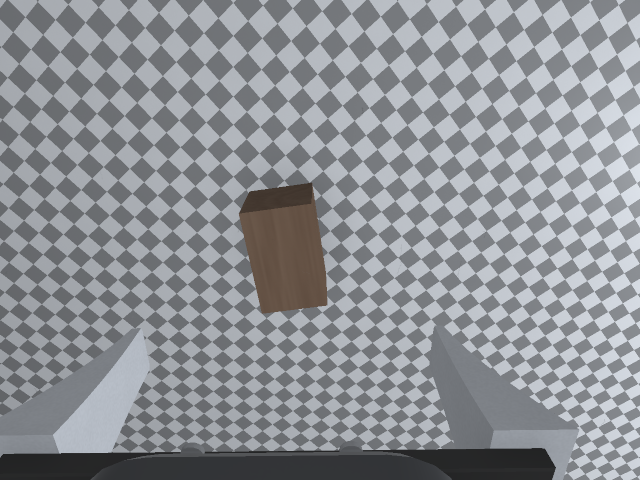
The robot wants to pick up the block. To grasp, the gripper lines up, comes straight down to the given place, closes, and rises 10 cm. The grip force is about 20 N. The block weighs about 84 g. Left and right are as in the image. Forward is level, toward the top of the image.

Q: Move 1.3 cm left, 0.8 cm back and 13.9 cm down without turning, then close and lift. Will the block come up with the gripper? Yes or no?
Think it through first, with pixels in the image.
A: Open fingertips: [206, 224] and [358, 223]
Their height above the table: 2.2 cm
Way in: clear.
The fingers overlap it by 2.3 cm from their tips.
Width at the pads: 4.6 cm
Once gripped, the pads press on it about 5° from head-on.
Weight: about 84 g
Center of mass: [287, 246], 1.7 cm horizontally from the middle of where it's gripped
The pads can hold that.
Answer: Yes
